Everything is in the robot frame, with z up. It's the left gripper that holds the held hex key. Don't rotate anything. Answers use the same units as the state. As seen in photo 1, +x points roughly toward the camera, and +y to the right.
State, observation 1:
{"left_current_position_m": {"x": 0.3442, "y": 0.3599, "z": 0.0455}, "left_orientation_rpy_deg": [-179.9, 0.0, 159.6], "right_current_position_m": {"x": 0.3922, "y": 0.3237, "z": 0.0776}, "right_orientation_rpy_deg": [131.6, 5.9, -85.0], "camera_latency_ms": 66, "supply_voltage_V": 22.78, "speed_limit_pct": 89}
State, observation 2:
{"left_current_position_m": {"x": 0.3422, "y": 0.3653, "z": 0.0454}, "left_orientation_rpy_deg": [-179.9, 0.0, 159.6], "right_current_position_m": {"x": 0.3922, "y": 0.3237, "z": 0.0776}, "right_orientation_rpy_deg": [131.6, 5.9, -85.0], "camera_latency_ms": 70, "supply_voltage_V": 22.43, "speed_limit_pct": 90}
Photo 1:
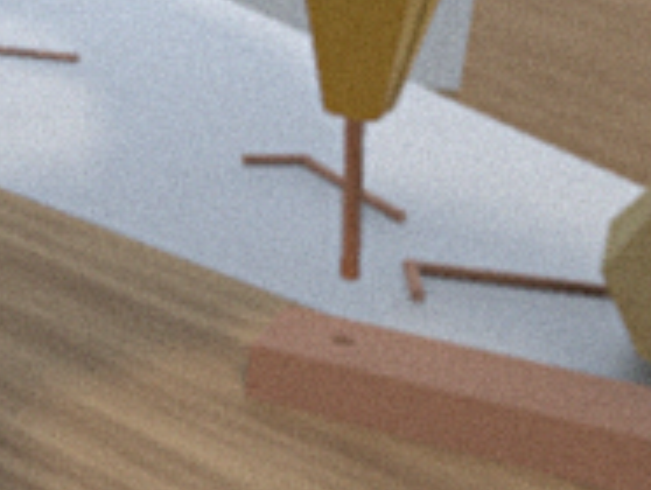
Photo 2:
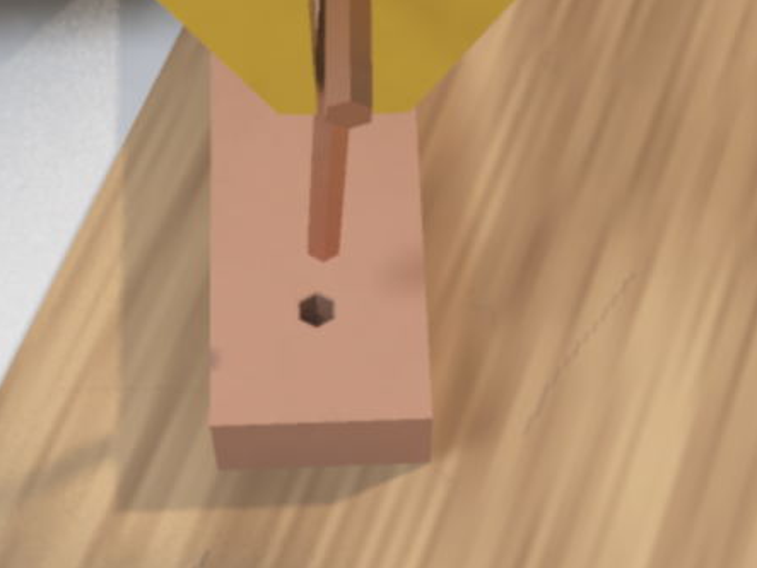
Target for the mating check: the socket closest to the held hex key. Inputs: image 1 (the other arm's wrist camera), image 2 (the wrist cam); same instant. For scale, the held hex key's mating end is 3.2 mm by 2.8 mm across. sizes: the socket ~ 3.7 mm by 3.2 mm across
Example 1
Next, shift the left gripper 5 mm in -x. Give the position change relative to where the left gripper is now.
{"x": -0.0050, "y": 0.0000, "z": 0.0000}
